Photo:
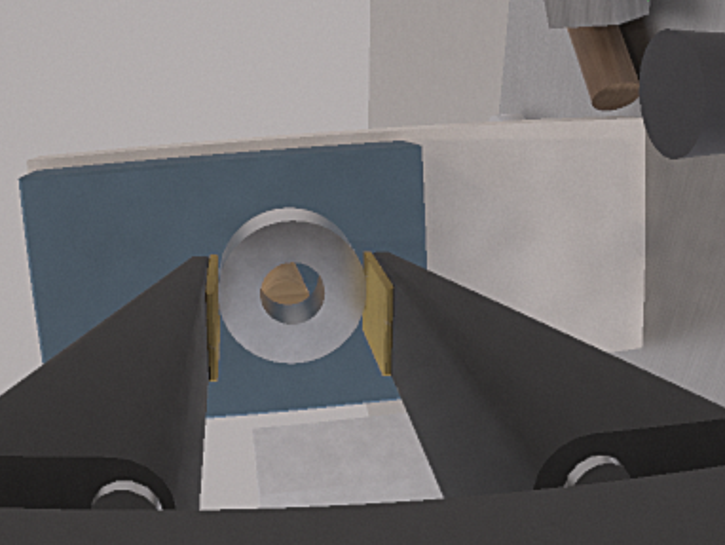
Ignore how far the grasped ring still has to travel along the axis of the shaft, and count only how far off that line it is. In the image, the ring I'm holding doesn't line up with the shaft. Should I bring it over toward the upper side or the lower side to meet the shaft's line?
lower
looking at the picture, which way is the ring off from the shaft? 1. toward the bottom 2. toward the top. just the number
2
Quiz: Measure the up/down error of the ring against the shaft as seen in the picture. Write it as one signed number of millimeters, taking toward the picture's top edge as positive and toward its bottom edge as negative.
+9 mm
